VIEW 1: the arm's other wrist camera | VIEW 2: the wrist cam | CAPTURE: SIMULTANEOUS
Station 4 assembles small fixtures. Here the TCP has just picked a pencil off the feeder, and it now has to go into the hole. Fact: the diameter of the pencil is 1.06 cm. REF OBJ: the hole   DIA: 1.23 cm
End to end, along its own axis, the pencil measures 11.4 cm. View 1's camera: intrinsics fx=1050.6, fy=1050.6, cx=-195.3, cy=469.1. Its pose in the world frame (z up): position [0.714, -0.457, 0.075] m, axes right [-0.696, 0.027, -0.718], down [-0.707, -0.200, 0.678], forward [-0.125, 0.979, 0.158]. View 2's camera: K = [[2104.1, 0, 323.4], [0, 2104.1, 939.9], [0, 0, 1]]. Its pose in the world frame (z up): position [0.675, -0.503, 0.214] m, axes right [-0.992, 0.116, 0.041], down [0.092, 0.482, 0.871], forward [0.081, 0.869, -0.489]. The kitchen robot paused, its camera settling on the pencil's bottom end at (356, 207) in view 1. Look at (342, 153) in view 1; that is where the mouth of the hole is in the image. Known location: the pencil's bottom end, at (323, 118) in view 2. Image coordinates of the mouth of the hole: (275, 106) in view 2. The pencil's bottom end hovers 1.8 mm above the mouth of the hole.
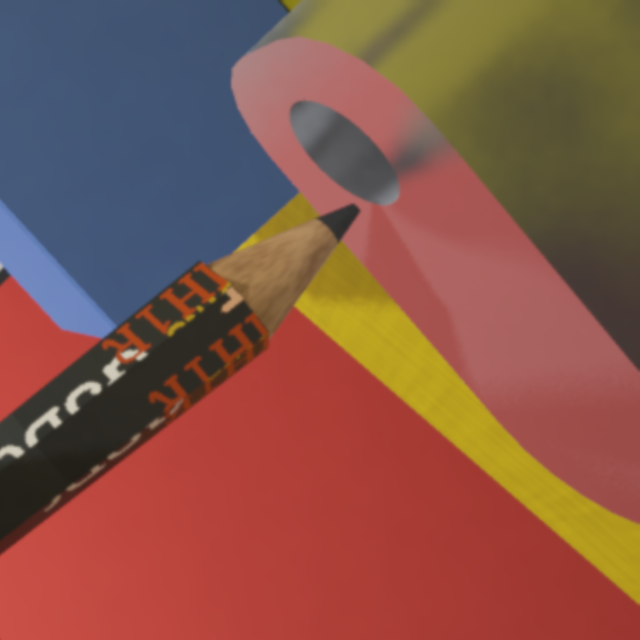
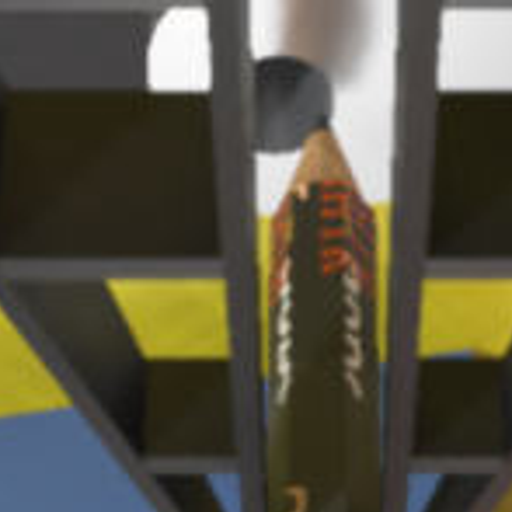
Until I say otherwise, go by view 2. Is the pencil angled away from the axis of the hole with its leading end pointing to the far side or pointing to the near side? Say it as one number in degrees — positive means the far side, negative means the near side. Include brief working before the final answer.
Leading end at (323, 118)
30 mm back along its center line: (323, 352)
If it were straight, that would be at (336, 335)
The difference has a component of 16.5 px to the far side
At about 7.8 px/mm, that's 16.5 / 7.8 = 2.1 mm
Its rear end leans asin(2.1 / 30) = 4° that way, so its leading end points to the near side
So: -4
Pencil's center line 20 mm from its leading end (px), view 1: (172, 353)
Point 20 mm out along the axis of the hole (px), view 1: (166, 313)
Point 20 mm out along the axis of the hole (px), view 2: (281, 247)
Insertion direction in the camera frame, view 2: [-0.04, -0.87, 0.49]
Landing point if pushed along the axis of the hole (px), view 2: (322, 106)
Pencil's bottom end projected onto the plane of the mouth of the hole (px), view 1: (372, 193)

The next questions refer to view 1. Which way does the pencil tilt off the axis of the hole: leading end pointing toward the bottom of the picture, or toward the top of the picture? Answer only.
Down
